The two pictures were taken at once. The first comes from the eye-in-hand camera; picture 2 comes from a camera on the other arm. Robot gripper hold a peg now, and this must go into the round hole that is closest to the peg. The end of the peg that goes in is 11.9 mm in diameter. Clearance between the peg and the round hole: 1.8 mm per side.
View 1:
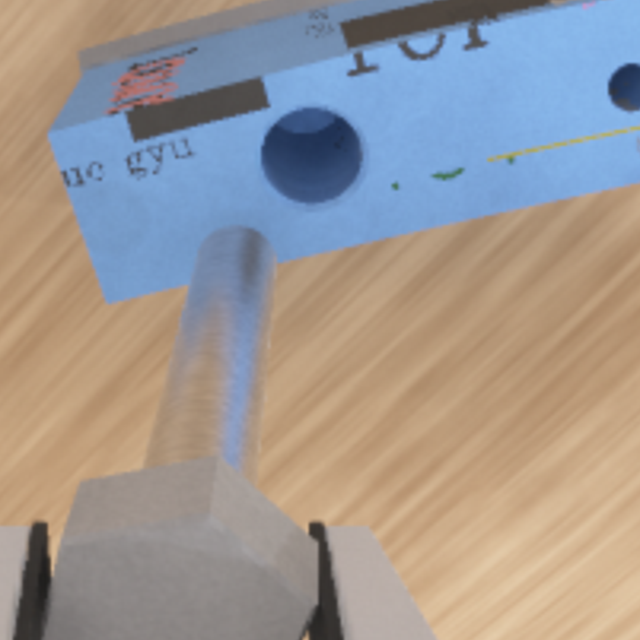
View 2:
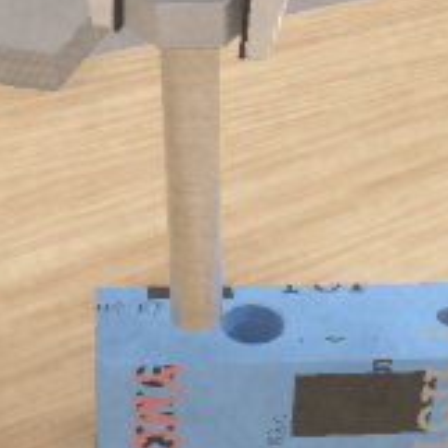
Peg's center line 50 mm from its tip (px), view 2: (191, 128)
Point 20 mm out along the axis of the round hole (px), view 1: (317, 202)
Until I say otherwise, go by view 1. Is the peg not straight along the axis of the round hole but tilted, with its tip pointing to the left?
No
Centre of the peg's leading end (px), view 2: (196, 314)
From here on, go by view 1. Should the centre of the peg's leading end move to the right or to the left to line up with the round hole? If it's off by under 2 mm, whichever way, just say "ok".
Right
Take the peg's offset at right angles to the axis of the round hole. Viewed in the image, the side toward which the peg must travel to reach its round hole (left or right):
Right
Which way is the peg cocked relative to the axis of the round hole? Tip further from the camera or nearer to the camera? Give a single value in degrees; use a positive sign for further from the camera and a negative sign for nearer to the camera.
+1
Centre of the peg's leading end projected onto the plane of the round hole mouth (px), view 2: (195, 348)
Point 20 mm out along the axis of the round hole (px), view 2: (256, 256)
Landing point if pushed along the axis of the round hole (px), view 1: (238, 237)
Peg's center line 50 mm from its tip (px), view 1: (206, 434)
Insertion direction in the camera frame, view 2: [-0.11, 0.80, 0.59]
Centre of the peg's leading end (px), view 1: (236, 263)
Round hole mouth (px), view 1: (311, 158)
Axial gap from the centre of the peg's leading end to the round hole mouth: 10.4 mm
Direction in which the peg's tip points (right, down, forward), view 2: [-0.07, 0.81, 0.58]
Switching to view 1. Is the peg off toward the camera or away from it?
away
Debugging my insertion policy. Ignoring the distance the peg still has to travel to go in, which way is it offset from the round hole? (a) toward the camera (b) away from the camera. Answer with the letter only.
b
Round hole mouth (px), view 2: (252, 321)
